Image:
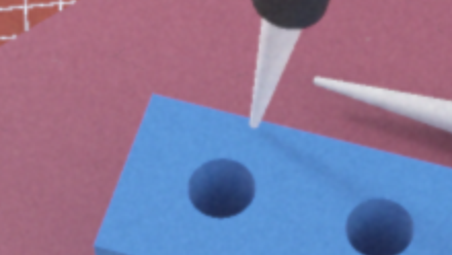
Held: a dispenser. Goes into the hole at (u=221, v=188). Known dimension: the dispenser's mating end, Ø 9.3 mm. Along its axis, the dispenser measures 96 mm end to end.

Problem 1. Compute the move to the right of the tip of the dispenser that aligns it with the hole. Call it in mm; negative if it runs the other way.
-8

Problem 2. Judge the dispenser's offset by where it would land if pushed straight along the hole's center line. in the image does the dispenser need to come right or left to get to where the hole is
left

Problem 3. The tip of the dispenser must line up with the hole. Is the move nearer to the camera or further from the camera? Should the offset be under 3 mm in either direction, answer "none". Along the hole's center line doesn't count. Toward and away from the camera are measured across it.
Nearer

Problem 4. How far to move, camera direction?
14 mm toward the camera.
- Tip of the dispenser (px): (254, 124)
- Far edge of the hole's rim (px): (220, 158)
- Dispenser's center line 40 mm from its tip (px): (282, 21)
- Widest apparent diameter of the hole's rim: 69 px
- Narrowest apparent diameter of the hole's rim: 59 px
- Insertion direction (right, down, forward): [-0.02, 0.54, 0.84]
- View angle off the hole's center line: 29°
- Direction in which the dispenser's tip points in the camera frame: [-0.18, 0.53, 0.83]
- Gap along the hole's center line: 2 mm
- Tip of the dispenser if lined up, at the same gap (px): (221, 184)
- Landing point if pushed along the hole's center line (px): (254, 127)
